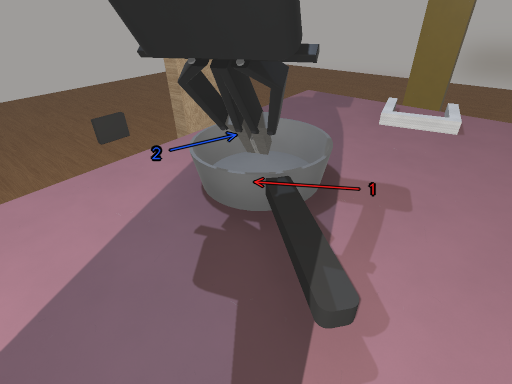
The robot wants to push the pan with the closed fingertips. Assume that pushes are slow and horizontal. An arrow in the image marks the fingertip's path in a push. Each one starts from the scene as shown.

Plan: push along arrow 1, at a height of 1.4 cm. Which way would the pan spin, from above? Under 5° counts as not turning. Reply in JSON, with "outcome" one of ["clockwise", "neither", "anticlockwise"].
{"outcome": "clockwise"}

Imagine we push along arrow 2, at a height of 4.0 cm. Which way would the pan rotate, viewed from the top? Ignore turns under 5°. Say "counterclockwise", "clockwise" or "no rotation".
clockwise
